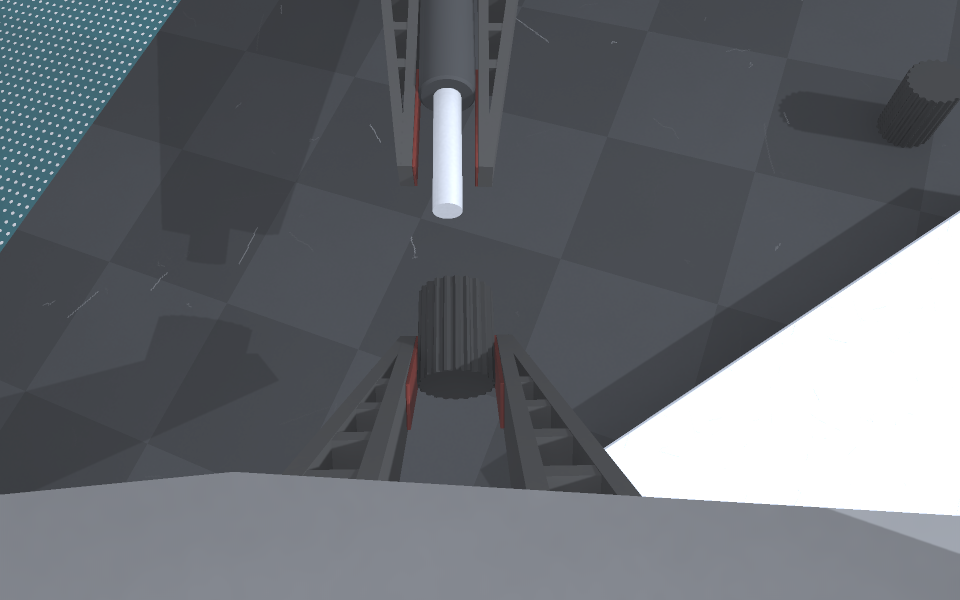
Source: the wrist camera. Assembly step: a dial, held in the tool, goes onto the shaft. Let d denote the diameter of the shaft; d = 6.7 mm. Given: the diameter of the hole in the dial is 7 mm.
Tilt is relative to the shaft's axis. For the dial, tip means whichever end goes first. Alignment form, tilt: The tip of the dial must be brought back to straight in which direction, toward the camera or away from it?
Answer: The tip must be brought back 6° toward the camera.
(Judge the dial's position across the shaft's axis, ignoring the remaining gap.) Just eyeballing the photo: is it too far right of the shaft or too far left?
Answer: It's too far right.
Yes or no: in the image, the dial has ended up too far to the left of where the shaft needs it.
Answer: No
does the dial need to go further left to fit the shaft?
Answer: yes
